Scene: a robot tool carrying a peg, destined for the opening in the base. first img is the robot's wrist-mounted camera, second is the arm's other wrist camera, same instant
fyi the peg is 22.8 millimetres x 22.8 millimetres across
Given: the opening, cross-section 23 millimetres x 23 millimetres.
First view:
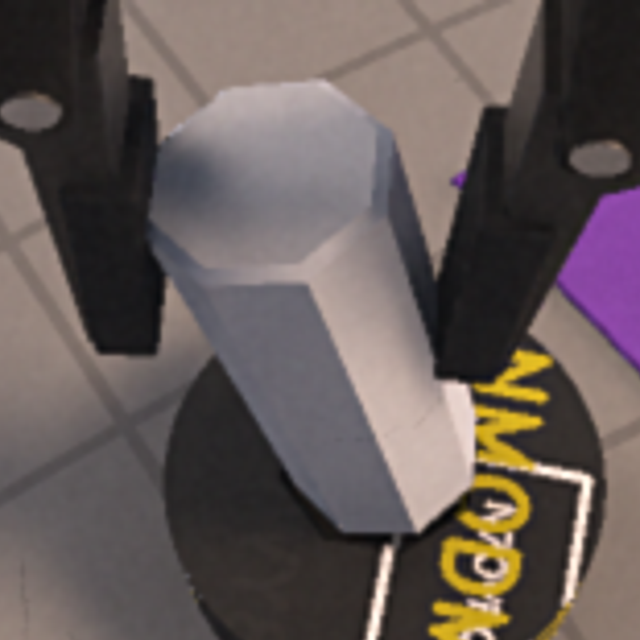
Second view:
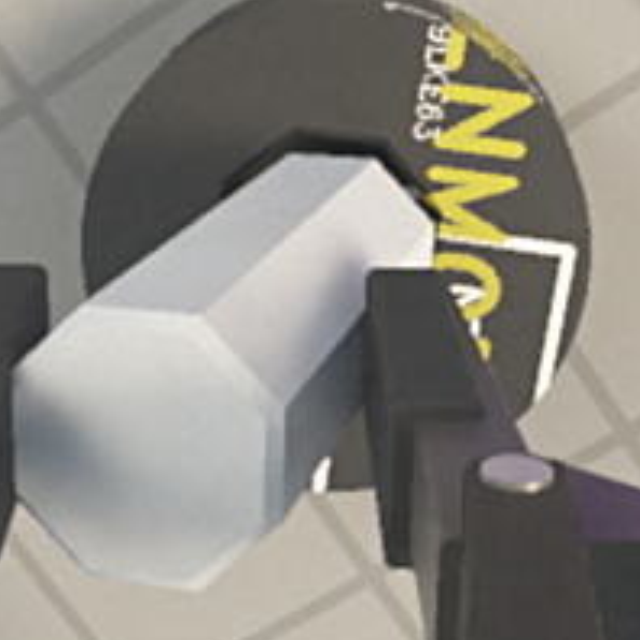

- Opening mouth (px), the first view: (380, 459)
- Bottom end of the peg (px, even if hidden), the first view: (387, 453)
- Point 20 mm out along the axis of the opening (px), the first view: (380, 397)
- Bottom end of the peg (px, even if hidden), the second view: (332, 255)
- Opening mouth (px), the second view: (325, 239)
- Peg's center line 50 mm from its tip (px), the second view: (195, 395)
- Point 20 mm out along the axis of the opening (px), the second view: (314, 291)
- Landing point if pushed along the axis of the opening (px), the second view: (333, 246)
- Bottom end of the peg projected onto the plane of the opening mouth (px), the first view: (386, 464)
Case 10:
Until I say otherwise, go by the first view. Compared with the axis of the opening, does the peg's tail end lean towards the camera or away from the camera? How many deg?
Away, 2°
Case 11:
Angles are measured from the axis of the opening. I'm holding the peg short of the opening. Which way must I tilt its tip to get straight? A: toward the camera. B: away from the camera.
B
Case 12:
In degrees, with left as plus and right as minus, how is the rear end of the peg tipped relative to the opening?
+10°
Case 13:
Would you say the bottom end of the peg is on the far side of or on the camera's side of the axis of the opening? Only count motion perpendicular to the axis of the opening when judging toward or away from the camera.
Camera's side
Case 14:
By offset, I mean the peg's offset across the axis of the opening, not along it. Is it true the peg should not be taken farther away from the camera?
No
